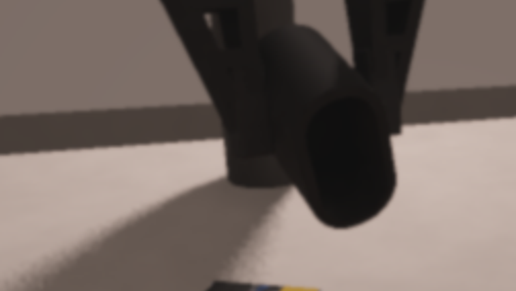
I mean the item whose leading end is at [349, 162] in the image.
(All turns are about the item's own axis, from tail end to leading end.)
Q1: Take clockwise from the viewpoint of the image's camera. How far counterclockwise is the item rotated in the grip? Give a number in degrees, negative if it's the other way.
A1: +17
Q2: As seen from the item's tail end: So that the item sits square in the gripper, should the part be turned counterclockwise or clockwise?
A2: counterclockwise
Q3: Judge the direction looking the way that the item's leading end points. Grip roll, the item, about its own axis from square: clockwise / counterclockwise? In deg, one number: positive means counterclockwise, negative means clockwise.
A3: -17
